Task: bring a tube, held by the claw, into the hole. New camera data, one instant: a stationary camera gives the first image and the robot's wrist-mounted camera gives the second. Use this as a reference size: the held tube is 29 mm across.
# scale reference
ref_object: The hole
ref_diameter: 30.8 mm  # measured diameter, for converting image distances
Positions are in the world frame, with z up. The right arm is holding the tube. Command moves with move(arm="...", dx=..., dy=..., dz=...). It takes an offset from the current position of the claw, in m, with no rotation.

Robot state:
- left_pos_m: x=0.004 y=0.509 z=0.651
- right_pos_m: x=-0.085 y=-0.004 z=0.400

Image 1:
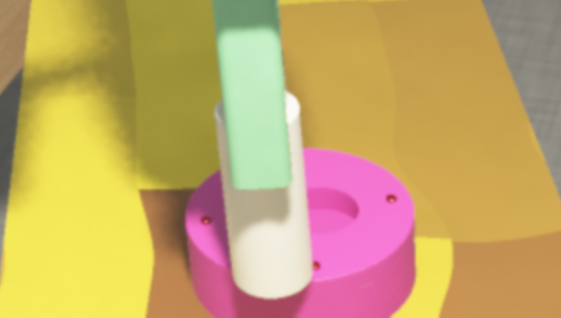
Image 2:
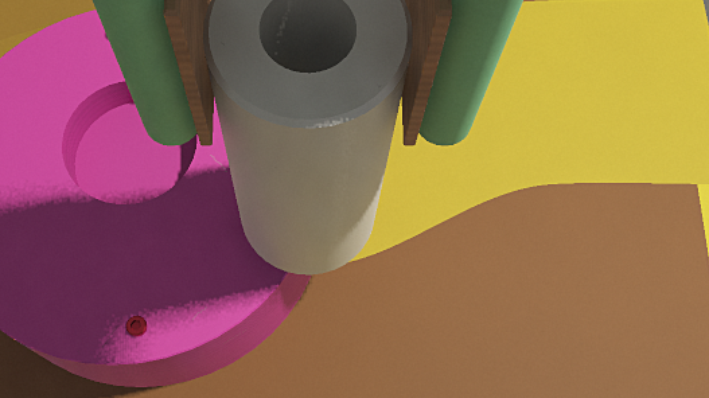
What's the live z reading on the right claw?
0.400
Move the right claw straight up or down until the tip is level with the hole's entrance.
move(arm="right", dx=0.000, dy=0.000, dz=-0.003)
